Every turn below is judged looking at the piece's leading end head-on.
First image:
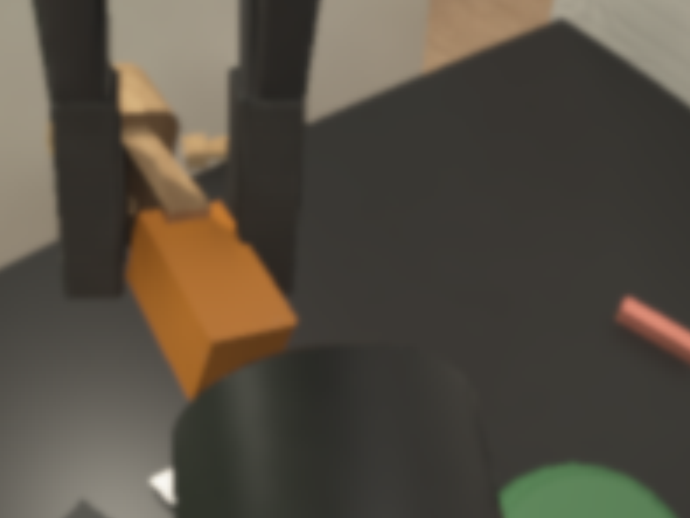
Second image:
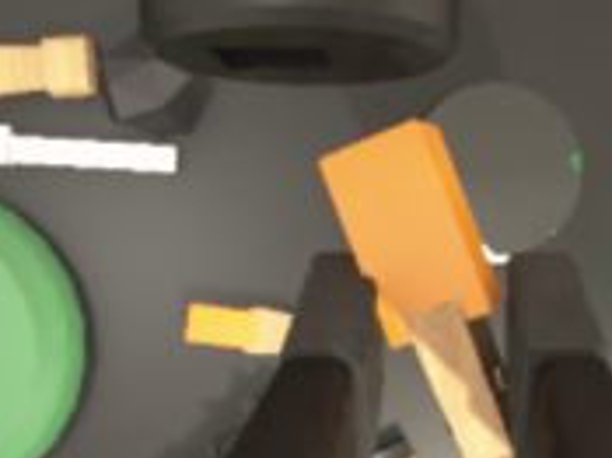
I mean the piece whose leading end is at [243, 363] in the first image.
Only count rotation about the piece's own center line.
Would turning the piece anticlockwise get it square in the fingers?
Yes
